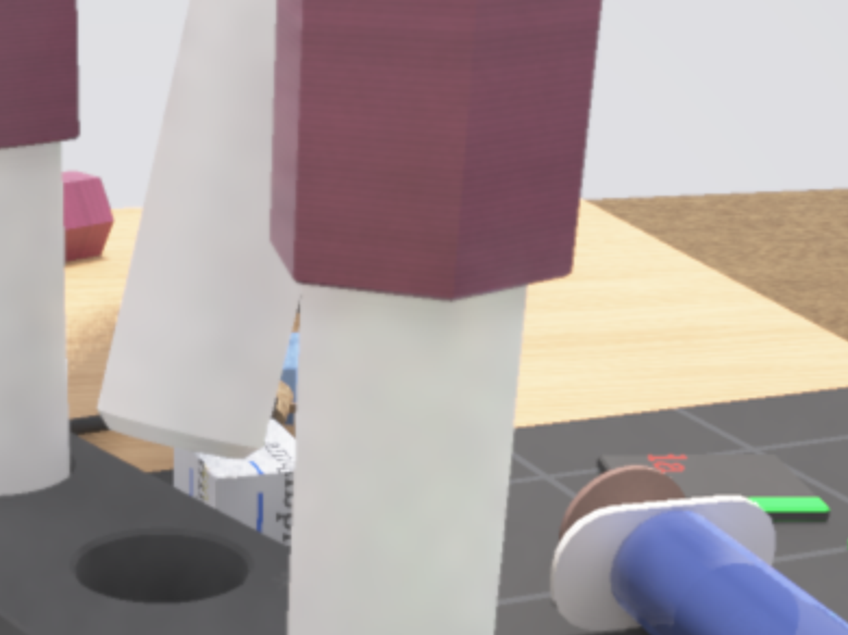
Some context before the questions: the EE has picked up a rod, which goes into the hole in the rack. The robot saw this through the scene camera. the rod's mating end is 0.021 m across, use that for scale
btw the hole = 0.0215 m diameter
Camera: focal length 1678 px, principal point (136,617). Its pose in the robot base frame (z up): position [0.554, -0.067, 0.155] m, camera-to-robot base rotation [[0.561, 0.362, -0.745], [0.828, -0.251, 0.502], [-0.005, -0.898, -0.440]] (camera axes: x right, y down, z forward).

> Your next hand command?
Tilt the rod's top 13° left and 17° toward the camera, pivoting on its leading end. Shift the rod 2 mm left and 5 mm toward the camera. Then slide it straight in.

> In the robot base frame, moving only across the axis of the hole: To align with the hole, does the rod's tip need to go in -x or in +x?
+x

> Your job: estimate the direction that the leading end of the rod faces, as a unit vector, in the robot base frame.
[0.10, -0.35, -0.93]

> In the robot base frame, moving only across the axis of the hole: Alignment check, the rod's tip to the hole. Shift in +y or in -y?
-y

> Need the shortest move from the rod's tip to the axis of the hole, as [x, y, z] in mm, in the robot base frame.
[3.4, -4.5, 0.0]

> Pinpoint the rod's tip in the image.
(176,443)

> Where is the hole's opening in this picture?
(161,563)

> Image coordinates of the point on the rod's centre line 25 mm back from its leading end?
(224,241)

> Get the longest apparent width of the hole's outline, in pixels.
173

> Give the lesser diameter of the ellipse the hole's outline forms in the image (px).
71

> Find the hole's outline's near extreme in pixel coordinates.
(161,601)

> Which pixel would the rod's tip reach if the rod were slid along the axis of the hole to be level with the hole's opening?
(175,546)

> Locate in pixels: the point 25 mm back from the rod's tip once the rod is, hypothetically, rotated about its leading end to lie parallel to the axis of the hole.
(177,241)

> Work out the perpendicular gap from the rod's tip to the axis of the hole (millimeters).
6
